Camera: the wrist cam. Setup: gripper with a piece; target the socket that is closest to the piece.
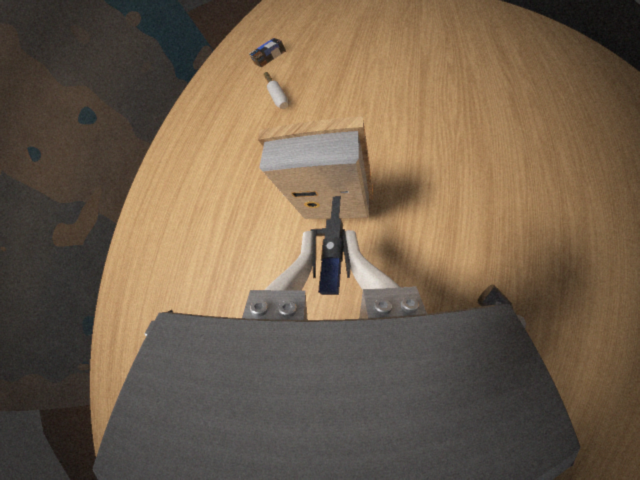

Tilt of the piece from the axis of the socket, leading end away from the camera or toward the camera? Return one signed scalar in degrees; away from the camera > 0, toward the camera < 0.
10
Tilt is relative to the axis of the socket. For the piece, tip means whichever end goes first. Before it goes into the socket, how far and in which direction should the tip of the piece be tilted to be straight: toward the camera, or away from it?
10° toward the camera
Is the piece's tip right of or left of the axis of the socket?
Left
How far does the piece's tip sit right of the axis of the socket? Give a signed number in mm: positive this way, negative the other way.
-3.7
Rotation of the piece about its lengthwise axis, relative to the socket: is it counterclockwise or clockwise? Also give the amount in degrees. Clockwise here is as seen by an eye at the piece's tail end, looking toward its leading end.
Unclear from this view: somewhere between 38° clockwise and 17° counterclockwise. I'd look again from closer, or from another side.
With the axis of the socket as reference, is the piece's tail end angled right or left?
Left
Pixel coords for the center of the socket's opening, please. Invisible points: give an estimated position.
(344, 192)
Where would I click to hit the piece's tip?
(337, 196)
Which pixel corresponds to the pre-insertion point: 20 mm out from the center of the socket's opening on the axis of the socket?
(343, 229)
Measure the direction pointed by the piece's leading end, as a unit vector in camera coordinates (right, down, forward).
[0.10, -0.90, 0.42]
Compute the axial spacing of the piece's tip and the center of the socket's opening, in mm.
2.5 mm
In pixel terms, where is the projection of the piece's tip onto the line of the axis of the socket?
(344, 196)
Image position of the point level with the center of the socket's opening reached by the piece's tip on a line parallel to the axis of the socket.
(337, 192)
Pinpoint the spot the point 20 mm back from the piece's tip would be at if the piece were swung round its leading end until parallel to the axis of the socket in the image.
(335, 234)
